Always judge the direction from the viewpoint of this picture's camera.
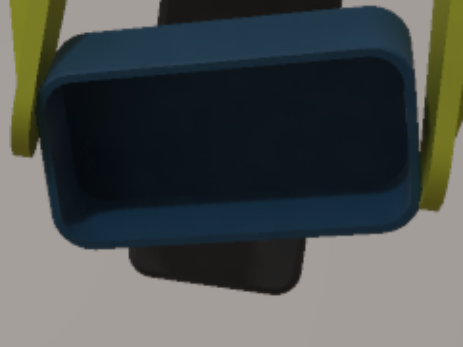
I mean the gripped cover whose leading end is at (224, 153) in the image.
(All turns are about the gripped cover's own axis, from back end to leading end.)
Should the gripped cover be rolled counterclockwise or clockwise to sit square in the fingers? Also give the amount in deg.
12.8° clockwise
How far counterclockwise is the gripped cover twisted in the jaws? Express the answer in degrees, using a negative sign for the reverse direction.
12.8
